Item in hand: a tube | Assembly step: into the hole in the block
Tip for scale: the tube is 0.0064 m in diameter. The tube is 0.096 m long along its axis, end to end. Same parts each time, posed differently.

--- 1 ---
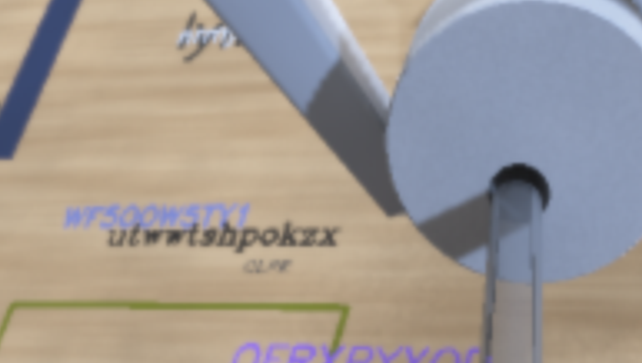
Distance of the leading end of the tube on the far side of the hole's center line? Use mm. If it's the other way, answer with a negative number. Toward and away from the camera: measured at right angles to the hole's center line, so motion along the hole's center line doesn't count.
1.4

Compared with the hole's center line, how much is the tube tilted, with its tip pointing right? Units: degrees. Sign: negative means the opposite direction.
-1

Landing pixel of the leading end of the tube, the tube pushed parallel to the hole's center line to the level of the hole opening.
(516, 203)

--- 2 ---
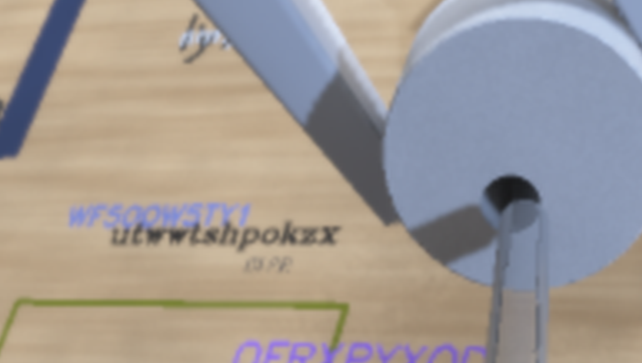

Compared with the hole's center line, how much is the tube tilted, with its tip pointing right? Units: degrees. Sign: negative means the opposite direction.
0

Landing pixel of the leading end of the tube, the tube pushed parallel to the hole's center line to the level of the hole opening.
(526, 205)

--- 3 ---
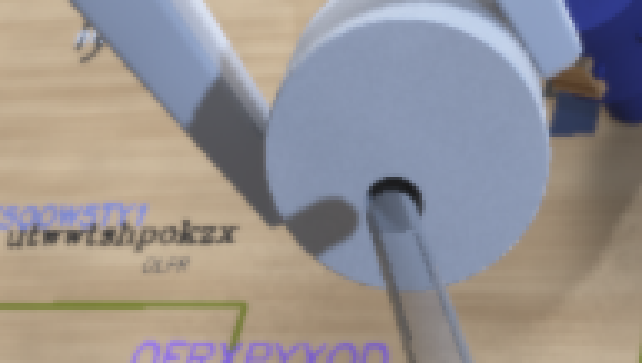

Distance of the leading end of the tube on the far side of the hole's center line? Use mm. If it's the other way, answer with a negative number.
-1.7

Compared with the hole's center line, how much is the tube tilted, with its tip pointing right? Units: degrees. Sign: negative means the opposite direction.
-8

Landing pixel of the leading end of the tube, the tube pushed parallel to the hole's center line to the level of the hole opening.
(394, 192)

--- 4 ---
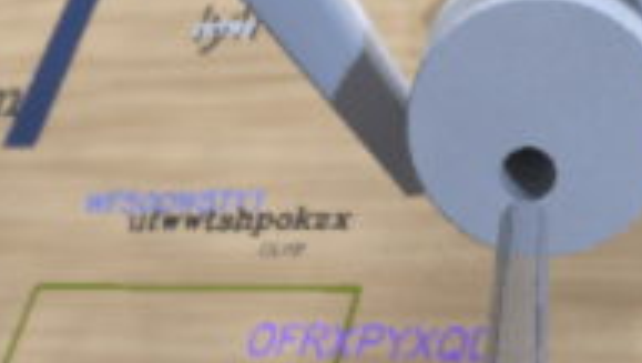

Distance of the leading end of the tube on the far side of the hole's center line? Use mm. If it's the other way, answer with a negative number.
0.0

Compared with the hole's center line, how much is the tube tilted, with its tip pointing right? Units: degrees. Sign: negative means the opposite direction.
0

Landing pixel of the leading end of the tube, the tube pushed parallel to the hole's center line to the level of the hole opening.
(528, 174)

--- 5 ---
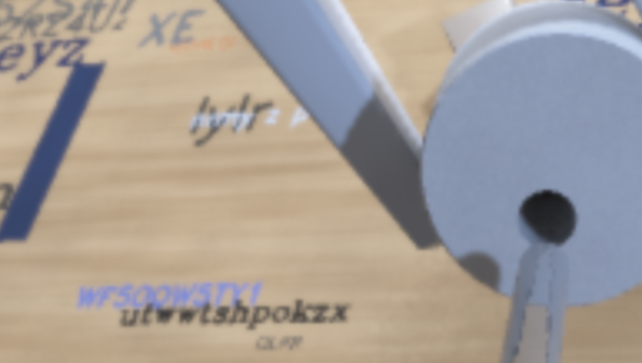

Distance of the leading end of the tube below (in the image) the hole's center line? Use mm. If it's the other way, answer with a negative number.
3.6

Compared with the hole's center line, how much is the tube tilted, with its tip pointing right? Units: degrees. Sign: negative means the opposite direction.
2

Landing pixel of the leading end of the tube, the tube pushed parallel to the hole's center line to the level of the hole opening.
(544, 246)

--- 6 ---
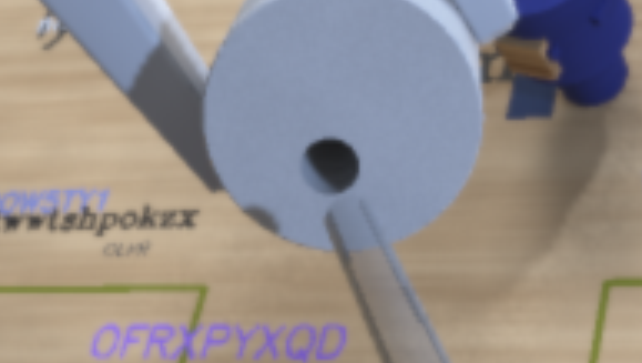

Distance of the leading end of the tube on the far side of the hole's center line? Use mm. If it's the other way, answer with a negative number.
1.3

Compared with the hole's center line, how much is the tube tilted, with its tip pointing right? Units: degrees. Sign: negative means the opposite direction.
-11

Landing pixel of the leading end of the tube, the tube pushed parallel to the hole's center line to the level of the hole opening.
(356, 181)

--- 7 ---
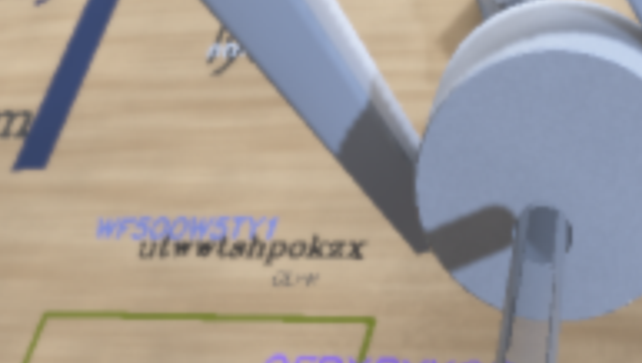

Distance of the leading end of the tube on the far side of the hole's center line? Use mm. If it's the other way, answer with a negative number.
-3.7

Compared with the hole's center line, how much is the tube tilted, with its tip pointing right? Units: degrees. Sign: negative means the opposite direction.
1

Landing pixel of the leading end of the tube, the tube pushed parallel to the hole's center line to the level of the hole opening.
(543, 207)

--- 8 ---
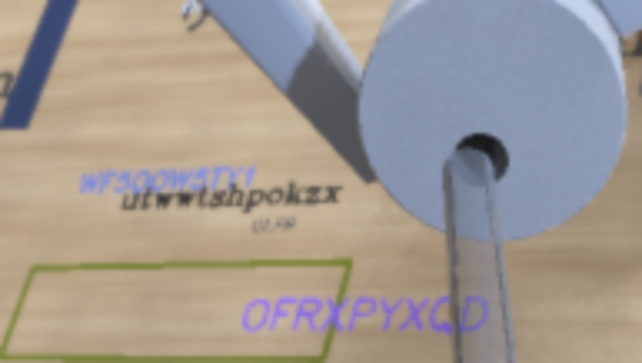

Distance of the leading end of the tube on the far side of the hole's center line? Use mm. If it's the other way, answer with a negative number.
-6.0

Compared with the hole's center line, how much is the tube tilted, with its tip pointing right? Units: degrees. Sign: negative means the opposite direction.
-5

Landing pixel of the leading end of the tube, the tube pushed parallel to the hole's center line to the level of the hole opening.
(477, 117)
